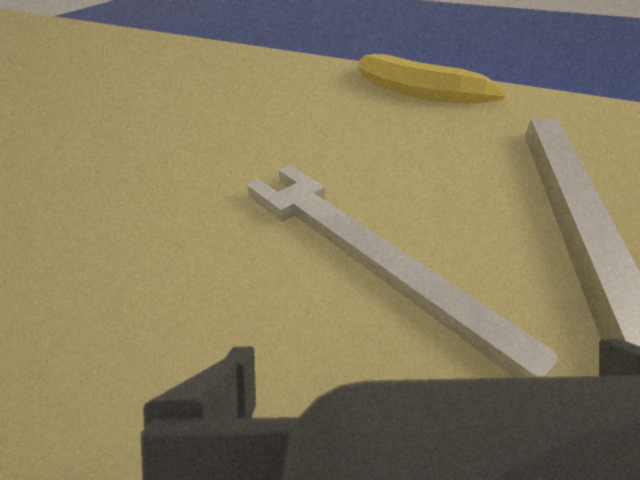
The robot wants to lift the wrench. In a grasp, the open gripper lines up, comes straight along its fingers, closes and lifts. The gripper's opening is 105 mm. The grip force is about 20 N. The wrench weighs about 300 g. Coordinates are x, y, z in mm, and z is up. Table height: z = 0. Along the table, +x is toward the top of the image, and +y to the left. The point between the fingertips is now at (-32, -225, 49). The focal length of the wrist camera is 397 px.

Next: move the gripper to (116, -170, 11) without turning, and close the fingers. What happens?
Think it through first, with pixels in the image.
Open fingertips: (206, 198) and (367, 194)
Their height above the table: 11 mm
Way in: clear.
The fingers overlap it by 9 mm from their tips.
They meet a corner or a slope.
That's too steep for friction to hold.
Answer: It slips out of the fingers as they lift.

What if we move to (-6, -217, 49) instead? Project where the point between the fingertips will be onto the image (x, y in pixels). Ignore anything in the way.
(387, 306)
